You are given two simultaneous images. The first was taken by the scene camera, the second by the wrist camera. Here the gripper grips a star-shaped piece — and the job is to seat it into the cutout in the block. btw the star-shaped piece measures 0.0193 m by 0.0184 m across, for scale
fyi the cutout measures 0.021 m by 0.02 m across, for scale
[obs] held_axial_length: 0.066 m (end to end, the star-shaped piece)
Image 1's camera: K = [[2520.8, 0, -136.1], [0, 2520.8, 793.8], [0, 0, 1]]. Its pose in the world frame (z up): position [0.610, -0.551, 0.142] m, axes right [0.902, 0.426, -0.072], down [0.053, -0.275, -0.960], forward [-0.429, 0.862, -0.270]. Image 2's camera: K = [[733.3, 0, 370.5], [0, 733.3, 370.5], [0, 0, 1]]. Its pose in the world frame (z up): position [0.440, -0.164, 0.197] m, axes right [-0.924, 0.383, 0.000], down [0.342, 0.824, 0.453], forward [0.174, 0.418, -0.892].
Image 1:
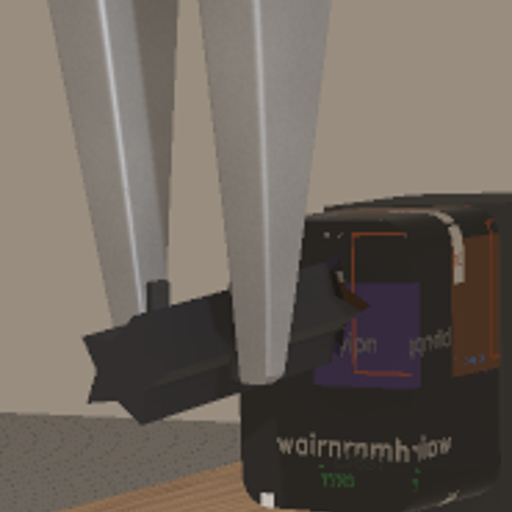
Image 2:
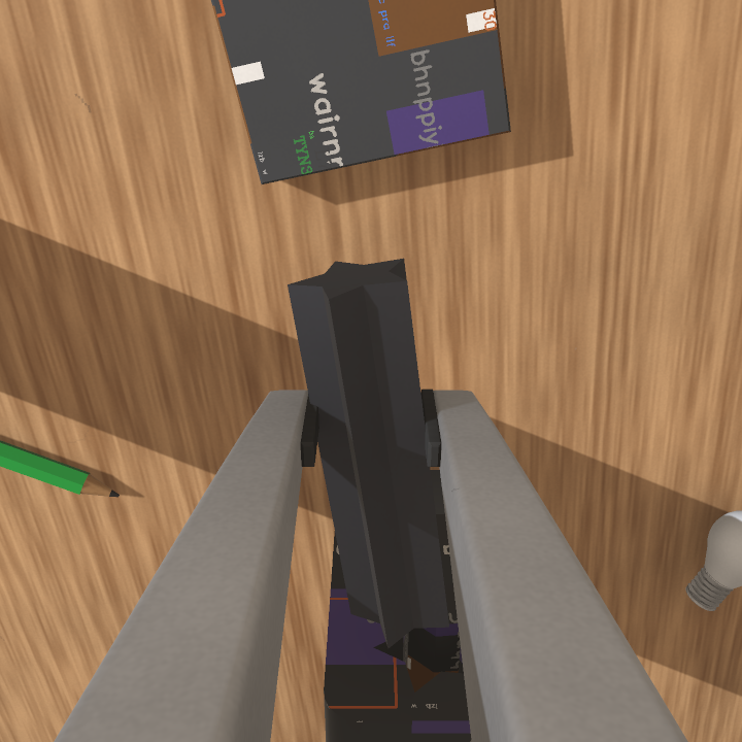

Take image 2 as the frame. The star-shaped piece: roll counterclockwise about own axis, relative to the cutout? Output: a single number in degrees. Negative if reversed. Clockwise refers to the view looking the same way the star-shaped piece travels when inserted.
0

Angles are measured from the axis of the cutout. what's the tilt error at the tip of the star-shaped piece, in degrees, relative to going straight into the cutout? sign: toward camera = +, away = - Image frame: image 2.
+2°

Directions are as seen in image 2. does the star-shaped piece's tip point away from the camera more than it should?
no

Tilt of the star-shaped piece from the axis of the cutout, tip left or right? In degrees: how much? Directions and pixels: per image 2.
8° right

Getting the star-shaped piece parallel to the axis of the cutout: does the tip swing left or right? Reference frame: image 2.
left
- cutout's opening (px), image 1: (325,304)
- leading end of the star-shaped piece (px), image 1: (315,312)
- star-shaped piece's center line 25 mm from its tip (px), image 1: (247,333)
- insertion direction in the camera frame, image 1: [0.74, -0.23, 0.63]
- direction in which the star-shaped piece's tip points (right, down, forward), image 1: [0.64, -0.29, 0.71]
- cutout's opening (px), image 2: (429,647)
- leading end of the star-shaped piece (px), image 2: (403,608)
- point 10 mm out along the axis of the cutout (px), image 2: (431,609)
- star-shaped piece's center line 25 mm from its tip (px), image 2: (386,500)
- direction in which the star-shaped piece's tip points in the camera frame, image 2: [0.14, 0.90, 0.41]
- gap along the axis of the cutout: 9.9 mm
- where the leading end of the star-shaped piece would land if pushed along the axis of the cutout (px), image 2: (402,646)
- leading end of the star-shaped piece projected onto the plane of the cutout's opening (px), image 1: (346,306)

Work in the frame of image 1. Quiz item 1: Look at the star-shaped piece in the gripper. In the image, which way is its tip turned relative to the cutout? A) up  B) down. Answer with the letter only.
A
